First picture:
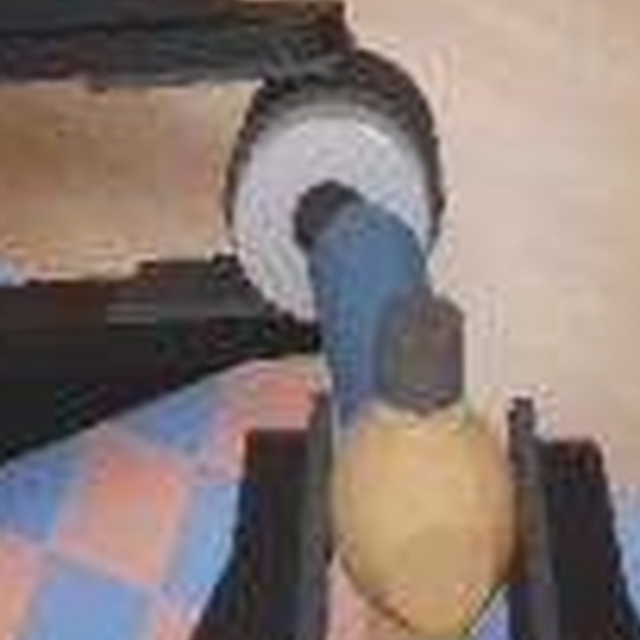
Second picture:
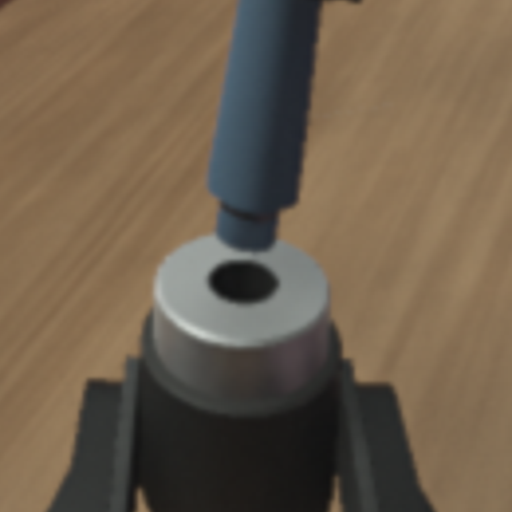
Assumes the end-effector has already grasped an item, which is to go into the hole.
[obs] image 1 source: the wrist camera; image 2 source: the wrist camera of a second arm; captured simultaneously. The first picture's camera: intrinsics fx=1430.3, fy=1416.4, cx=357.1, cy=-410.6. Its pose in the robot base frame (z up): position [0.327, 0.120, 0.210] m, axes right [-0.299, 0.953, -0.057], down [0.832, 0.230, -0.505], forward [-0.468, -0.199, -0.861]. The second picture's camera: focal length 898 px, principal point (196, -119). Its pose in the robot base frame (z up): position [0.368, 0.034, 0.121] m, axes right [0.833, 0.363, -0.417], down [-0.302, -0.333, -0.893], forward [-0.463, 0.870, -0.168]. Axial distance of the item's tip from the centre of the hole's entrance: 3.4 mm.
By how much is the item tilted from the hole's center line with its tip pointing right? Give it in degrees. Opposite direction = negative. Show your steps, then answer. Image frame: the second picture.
Tip at (245, 238)
20 mm back along its center line: (272, 58)
If it were straight, that would be at (250, 64)
The difference has a component of 21.3 px right
At about 9.55 px/mm, that's 21.3 / 9.55 = 2.2 mm
Its rear end leans asin(2.2 / 20) = 6° that way, so its tip points left
Answer: -6

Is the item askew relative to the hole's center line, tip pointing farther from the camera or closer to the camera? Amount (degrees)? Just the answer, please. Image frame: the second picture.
Closer, 7 deg

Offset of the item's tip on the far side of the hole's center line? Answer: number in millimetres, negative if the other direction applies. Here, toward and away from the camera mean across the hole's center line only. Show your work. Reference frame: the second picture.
The second picture: tip at (245, 238), hole at (242, 281)
The first picture: tip at (359, 236), hole at (331, 222)
Let g be the gap along the axis, d the offset away from the second picture's camera, and s the offset to the right in the second picture
s ≈ 0.1 mm
In the second picture it looks 4.3 mm out along the axis: 0.82 g + 0.58 d = 4.3
In the first picture it looks 2.6 mm across the axis (right is positive): 0.99 d + 0.15 s = 2.6
Solving: g = 3.4 mm, d = 2.6 mm
Answer: 2.6
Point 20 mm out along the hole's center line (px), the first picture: (322, 313)
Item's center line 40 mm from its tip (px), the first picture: (430, 536)
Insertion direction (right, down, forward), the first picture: [0.02, 0.08, 1.00]
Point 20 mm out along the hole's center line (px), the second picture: (248, 105)
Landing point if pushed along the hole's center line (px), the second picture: (244, 266)
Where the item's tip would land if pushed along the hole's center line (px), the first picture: (359, 222)
